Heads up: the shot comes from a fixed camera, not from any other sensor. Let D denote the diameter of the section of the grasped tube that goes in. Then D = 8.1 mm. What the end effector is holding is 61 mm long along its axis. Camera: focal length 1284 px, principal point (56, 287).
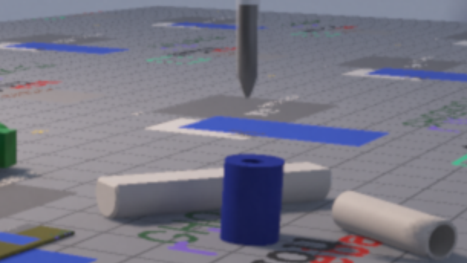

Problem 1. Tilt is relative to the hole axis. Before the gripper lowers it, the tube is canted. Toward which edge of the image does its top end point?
Left
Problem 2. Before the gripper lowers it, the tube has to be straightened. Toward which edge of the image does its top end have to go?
Right
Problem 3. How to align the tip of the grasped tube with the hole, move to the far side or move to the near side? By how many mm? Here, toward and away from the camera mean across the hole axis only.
Can't tell exactly from this view: probably between 8 mm to the near side and 6 mm to the far side. I'd look again from closer, or from another side.
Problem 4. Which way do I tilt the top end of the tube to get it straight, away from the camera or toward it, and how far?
Toward the camera, 7 degrees
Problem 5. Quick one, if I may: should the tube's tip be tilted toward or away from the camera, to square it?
Away
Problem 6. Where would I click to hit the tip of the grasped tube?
(247, 99)
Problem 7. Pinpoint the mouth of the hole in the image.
(252, 161)
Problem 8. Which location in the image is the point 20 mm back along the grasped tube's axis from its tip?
(247, 43)
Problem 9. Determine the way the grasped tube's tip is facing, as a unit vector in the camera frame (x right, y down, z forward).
[0.02, 0.99, 0.16]
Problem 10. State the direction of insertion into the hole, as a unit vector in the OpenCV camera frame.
[-0.02, 0.96, 0.27]
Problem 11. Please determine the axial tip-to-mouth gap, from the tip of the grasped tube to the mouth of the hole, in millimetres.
23
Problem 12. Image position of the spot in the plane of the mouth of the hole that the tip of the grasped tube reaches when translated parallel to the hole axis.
(244, 160)
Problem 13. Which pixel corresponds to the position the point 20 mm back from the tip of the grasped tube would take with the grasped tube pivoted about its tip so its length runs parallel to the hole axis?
(250, 44)
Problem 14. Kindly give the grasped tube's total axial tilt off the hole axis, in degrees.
7
